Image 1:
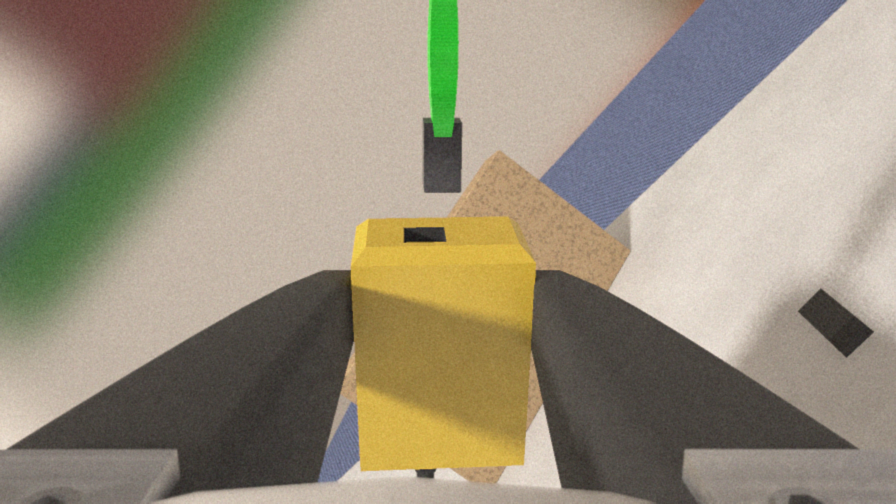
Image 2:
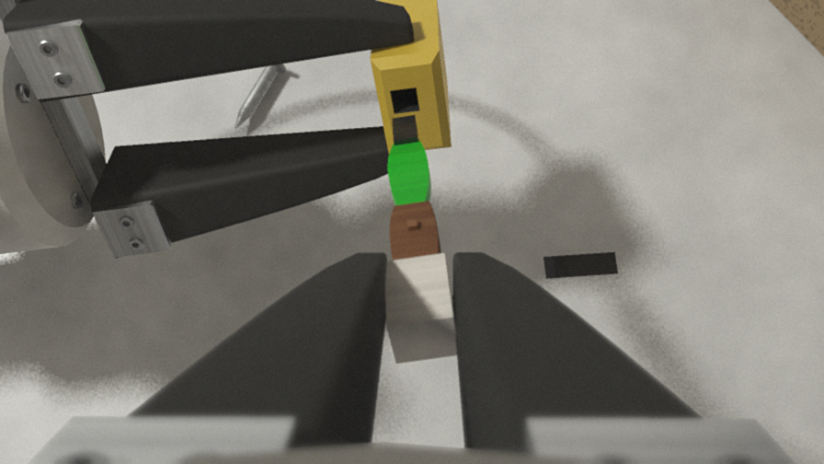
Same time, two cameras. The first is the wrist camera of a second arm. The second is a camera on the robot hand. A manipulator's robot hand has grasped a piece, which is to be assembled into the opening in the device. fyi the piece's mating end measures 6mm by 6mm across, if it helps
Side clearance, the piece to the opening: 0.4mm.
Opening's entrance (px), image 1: (424, 234)
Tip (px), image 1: (441, 188)
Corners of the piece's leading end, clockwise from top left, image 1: (422, 184), (458, 184), (461, 193), (423, 193)
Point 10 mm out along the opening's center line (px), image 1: (424, 177)
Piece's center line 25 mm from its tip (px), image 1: (442, 30)
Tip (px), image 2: (405, 126)
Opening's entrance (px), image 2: (405, 100)
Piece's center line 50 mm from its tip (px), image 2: (416, 252)
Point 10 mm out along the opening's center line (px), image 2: (404, 120)
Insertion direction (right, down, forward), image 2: [0.01, -0.64, 0.77]
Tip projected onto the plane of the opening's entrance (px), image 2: (405, 110)
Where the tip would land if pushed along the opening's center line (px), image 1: (441, 234)

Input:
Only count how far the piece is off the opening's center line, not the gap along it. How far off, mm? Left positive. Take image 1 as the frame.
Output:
-2.9 mm

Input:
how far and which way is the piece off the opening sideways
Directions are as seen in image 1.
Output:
2.9 mm right

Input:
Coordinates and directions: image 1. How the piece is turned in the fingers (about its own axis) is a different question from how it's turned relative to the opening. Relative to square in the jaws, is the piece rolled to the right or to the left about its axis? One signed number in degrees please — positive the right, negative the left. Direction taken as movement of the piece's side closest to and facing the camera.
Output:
8

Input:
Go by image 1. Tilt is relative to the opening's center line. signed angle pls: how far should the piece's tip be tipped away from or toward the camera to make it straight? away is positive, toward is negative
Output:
+4°

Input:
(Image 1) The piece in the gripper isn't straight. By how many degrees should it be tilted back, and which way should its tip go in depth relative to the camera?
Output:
4°, tip away from the camera

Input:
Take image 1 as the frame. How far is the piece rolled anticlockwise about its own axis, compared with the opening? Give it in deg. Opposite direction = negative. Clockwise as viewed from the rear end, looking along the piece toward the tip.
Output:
0
